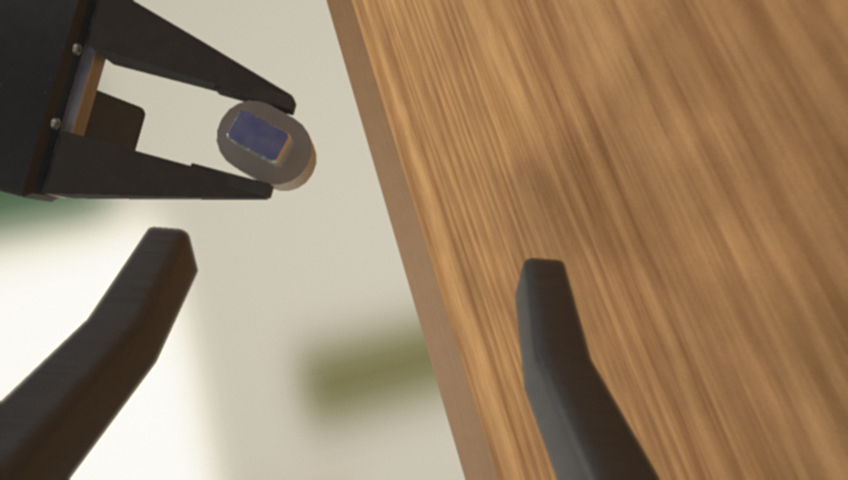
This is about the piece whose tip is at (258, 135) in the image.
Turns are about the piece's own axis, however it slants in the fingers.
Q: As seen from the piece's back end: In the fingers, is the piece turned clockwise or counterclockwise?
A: Counterclockwise

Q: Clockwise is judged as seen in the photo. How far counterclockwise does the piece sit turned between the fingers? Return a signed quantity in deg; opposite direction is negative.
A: -13

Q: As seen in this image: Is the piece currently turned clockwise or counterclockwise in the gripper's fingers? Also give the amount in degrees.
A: 13 degrees clockwise

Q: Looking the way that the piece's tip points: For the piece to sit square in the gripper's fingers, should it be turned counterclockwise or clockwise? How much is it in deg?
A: 13 degrees clockwise
